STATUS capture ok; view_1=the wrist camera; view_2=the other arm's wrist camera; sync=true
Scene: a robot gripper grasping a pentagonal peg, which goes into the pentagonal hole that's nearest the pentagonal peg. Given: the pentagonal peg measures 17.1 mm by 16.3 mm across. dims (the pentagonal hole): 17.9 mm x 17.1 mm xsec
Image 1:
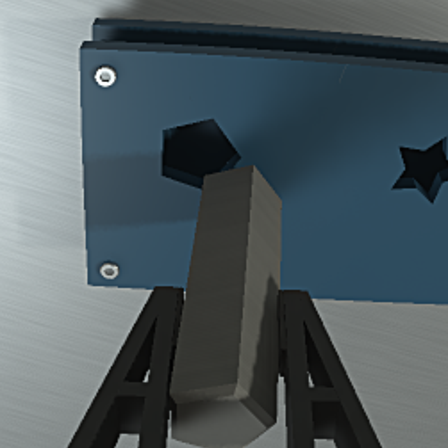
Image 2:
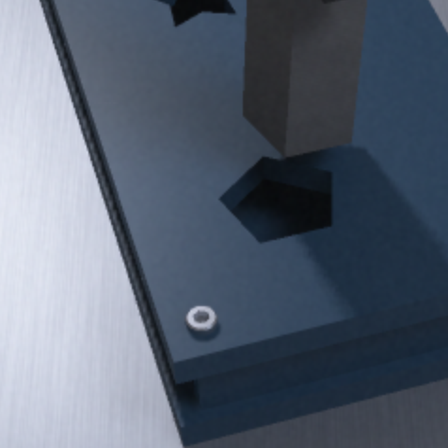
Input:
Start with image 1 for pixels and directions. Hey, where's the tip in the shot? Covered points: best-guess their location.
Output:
[239, 195]

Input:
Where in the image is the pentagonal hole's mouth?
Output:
[197, 155]

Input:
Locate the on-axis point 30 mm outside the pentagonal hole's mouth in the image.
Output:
[189, 232]

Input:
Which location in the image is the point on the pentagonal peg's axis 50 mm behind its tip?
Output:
[223, 365]

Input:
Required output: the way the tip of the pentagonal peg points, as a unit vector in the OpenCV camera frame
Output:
[0.06, -0.57, 0.82]

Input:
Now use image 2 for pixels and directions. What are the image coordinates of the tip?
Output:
[301, 122]

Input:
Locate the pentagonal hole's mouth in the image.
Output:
[281, 198]

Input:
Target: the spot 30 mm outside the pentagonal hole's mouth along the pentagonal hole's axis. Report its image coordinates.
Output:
[276, 46]

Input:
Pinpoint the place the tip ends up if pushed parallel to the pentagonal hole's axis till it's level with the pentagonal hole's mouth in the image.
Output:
[301, 147]

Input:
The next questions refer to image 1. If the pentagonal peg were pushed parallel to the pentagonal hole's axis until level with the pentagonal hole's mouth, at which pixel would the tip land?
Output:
[239, 182]

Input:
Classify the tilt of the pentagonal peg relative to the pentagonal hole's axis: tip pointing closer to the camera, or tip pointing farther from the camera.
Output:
Closer

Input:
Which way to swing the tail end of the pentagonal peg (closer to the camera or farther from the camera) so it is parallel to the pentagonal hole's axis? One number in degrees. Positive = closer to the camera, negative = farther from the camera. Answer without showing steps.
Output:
3

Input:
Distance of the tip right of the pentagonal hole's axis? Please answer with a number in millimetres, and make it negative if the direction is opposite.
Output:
9.3

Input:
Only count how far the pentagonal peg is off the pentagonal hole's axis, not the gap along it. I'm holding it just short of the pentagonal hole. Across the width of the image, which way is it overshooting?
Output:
To the right.

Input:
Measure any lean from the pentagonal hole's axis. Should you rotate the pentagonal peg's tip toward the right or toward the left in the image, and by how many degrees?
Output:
Toward the left, 2°

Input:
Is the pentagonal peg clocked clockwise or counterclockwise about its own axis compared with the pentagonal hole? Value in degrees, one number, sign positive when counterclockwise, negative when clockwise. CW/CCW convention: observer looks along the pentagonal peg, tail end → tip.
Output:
2

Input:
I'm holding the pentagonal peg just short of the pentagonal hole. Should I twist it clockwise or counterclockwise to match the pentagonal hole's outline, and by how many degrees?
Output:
Clockwise, 2 degrees.

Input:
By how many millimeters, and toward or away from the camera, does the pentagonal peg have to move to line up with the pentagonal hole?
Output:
6.2 mm toward the camera.

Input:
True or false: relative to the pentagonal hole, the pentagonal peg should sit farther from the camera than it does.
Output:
False
